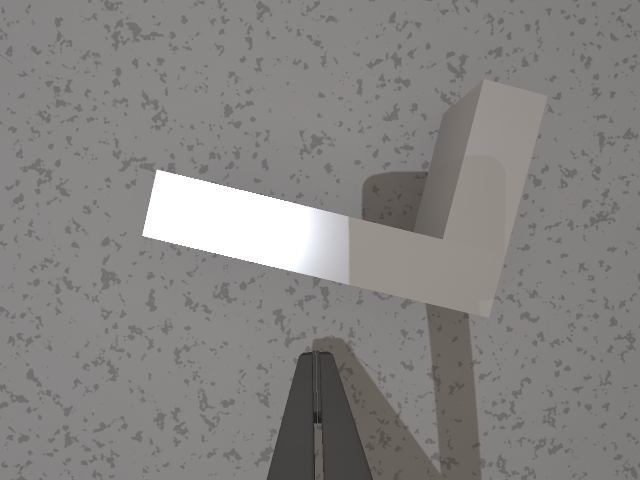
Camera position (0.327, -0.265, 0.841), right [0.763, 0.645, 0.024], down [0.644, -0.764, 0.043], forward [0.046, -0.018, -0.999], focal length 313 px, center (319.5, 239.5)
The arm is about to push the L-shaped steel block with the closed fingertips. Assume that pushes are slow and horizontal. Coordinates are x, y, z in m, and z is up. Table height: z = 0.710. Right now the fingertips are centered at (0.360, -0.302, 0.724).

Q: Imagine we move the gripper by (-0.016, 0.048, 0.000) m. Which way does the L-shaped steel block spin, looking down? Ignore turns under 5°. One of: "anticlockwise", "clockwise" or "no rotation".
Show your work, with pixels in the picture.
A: The push goes from (316, 358) to (364, 235).
In the picture, it goes mostly up.
The center of mass is at (370, 221).
The push's line passes through the center of mass.
Pushing up, through the center of mass, slides it with almost no turn.
Answer: no rotation

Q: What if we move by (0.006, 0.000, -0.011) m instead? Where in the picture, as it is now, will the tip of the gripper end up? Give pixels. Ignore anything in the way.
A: (327, 357)

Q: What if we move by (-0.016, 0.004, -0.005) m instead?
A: (292, 318)

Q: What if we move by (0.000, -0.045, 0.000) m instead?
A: (240, 446)

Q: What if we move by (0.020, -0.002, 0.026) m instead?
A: (363, 440)
